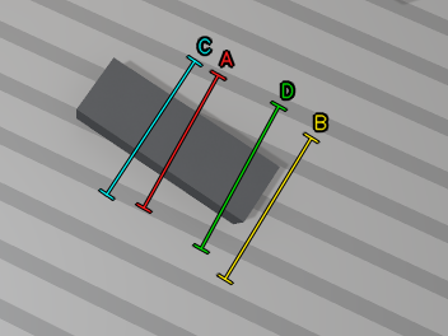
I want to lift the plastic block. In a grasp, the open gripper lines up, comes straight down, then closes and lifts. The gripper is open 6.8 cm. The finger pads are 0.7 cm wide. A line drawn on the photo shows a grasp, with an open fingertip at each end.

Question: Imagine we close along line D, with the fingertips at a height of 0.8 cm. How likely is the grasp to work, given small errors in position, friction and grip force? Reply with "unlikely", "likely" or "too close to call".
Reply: likely
